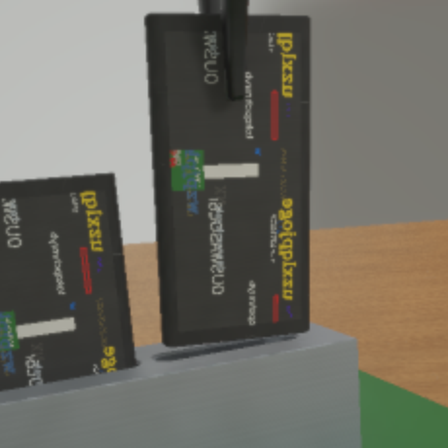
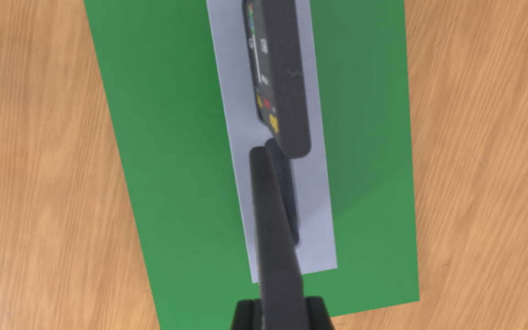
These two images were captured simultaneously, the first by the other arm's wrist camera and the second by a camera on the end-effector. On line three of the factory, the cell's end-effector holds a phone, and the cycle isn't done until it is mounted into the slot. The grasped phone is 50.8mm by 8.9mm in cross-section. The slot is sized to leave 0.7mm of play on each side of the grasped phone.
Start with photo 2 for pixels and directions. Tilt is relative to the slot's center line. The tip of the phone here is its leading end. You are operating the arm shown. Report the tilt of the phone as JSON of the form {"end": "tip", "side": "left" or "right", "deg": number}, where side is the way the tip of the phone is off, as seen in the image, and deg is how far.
{"end": "tip", "side": "right", "deg": 3}

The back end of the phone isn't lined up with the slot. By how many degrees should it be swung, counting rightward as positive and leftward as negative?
+3°

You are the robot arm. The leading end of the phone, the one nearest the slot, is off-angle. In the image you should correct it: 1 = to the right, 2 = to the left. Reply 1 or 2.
2

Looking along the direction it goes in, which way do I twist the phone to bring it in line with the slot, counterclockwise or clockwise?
Twist it 4° counterclockwise.

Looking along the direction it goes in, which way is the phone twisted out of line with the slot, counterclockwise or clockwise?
It's twisted 4° clockwise out of line.

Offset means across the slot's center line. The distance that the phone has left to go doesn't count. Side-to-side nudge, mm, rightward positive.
9.4 mm

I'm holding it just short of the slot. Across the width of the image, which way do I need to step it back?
To the right.

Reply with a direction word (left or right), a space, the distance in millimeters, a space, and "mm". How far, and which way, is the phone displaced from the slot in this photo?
left 9.4 mm
